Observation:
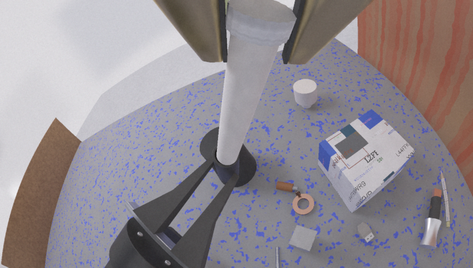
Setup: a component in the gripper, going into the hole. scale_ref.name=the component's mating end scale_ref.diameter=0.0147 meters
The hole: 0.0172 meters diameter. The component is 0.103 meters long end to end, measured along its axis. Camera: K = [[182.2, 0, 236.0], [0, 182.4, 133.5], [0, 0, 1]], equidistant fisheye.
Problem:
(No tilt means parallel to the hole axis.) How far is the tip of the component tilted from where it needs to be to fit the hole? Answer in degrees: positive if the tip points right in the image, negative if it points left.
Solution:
-7°
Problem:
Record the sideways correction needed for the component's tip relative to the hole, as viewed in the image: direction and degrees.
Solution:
Right, 7°
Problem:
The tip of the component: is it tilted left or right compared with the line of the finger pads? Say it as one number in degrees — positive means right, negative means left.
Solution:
-8
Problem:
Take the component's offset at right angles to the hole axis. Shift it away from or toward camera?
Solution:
Away
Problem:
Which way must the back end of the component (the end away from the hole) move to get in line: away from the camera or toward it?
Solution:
Away from the camera
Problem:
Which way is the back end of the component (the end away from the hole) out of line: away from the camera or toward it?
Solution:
Toward it
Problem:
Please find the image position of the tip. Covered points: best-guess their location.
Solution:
[226, 155]
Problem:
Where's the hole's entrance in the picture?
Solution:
[225, 154]
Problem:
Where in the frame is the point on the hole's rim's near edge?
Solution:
[227, 164]
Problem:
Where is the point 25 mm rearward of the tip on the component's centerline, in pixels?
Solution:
[230, 140]
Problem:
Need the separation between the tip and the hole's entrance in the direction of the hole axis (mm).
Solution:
8.3
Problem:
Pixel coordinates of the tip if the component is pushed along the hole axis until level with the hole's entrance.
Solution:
[227, 159]
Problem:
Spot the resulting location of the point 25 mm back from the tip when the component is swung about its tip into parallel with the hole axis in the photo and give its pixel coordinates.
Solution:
[224, 139]
